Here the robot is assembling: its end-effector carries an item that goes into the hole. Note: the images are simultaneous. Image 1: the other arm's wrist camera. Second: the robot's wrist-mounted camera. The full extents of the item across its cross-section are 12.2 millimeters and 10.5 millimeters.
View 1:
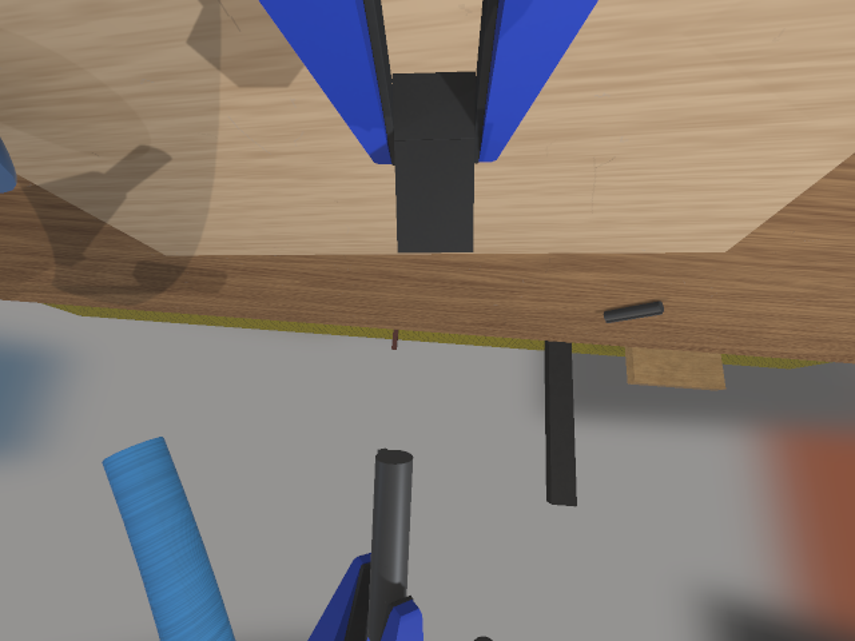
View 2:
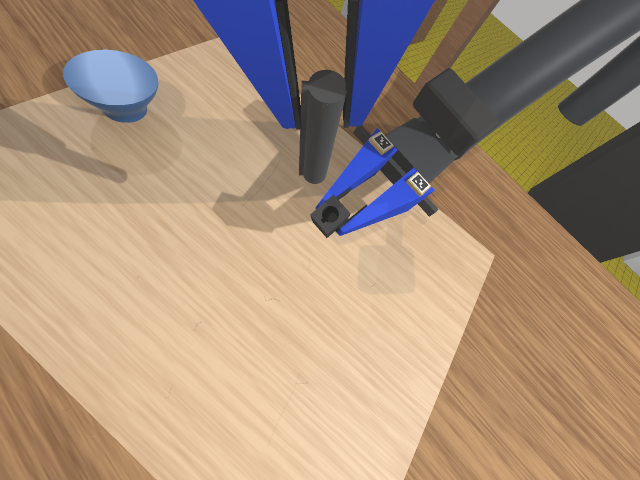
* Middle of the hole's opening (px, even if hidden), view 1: [435, 251]
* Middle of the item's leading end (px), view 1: [394, 456]
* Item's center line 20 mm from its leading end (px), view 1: [391, 527]
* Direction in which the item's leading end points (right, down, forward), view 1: [0.05, -1.00, -0.02]
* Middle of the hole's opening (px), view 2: [330, 214]
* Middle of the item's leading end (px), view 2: [314, 172]
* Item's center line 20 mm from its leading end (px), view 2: [318, 147]
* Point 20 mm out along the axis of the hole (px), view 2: [330, 208]
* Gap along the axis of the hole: 56 mm
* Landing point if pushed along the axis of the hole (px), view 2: [318, 200]
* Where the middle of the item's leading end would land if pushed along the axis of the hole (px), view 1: [387, 252]
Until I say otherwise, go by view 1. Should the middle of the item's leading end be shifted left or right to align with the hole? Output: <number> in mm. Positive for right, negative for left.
12
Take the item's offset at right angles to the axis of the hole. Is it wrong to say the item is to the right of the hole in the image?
Yes
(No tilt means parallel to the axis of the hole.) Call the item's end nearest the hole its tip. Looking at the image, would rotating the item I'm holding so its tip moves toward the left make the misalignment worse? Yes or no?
No
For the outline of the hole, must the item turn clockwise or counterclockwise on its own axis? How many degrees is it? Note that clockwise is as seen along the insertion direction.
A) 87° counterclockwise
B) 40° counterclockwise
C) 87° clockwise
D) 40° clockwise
B
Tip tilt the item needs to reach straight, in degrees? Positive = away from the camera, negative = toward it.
-11°
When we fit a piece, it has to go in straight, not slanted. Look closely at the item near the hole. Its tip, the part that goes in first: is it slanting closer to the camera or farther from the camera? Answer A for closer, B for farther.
B
